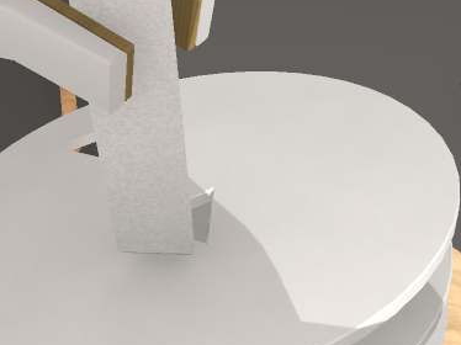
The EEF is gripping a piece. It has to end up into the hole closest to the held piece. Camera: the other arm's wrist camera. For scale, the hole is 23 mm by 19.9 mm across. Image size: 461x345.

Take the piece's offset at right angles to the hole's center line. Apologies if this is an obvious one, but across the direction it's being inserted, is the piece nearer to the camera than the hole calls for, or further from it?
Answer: nearer

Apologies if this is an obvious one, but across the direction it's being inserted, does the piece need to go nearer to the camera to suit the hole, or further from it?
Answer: further

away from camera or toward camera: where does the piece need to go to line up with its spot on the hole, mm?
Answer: away from camera, 11.6 mm

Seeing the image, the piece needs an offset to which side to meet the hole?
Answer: The right

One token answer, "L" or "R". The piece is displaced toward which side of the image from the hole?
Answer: L

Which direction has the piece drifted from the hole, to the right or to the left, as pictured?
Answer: It has drifted to the left.

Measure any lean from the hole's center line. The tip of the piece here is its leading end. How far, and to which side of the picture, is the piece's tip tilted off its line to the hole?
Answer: 6° to the left

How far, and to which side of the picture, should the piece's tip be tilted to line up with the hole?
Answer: 6° to the right

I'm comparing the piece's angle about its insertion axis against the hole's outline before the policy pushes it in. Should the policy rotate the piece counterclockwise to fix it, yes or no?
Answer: No.

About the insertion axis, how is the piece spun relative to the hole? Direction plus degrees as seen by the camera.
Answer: CCW 28°

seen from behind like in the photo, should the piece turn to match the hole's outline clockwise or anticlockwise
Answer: clockwise
